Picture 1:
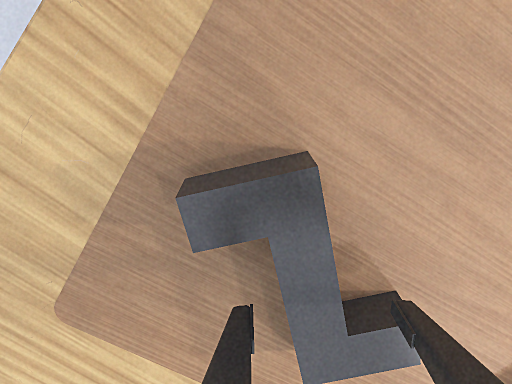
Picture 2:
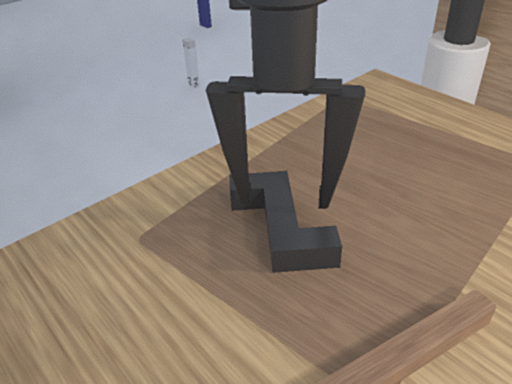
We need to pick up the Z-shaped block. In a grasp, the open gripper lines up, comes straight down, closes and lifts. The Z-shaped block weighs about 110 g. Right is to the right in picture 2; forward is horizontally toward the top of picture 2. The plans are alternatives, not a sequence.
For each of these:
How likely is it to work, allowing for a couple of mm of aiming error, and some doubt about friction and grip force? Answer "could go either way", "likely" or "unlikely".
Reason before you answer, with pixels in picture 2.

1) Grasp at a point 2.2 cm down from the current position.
Open fingertips: (252, 221) and (317, 225)
Their height above the table: 1.1 cm
Way in: clear.
The fingers overlap it by 1.5 cm from their tips.
Width at the pads: 2.7 cm
Once gripped, the pads press on it about 10° from head-on.
Weight: about 110 g
Center of mass: (280, 217), 0.5 cm horizontally from the middle of where it's gripped
The pads can hold that.
Answer: likely

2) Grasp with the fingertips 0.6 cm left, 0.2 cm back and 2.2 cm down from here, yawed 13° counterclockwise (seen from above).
Open fingertips: (245, 227) and (310, 222)
Their height above the table: 1.0 cm
Way in: clear.
The fingers overlap it by 1.5 cm from their tips.
Width at the pads: 2.5 cm
Once gripped, the pads press on it head-on.
Weight: about 110 g
Center of mass: (280, 217), 0.7 cm horizontally from the middle of where it's gripped
The pads can hold that.
Answer: likely
